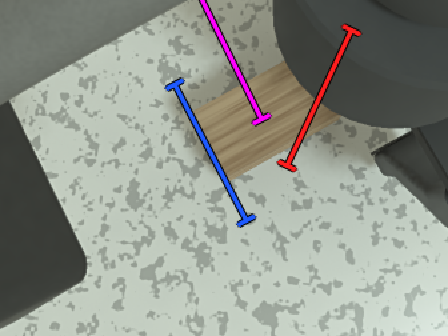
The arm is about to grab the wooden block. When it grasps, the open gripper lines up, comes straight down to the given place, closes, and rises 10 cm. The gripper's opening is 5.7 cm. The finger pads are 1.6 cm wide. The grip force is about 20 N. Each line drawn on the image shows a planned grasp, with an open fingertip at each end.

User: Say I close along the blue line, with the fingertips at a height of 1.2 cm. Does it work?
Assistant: Yes
